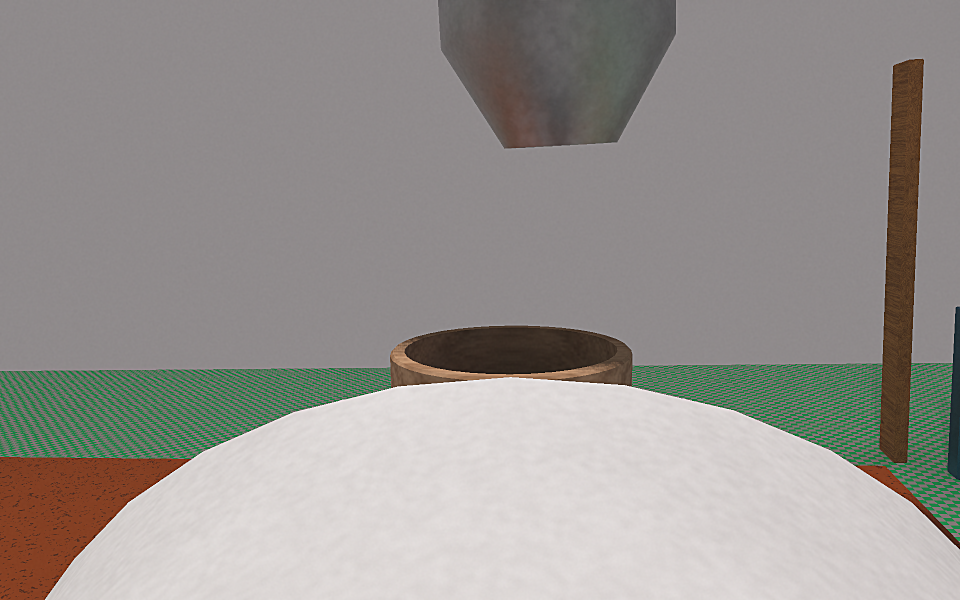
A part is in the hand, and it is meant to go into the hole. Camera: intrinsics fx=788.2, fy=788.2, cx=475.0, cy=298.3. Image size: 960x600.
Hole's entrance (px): [510, 347]
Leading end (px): [560, 145]
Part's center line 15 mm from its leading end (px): [556, 26]
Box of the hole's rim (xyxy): [404, 327, 617, 374]
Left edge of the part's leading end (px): [504, 148]
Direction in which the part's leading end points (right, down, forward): [0.06, 0.98, 0.18]
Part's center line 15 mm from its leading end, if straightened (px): [560, 27]
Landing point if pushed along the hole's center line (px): [560, 360]
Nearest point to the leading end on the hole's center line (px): [508, 148]

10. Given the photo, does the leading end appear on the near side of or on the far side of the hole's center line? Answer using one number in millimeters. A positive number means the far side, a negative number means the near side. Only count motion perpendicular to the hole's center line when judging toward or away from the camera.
-7.9

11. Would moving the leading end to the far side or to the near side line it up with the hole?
Far side

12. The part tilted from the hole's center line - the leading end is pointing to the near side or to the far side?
Far side

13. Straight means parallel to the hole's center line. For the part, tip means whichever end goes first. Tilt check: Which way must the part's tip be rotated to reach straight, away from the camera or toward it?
The tip must be rotated 2° toward the camera.

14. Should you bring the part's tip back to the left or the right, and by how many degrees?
The left, 2°

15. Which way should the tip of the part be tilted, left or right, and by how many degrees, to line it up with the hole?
Left, 2 degrees
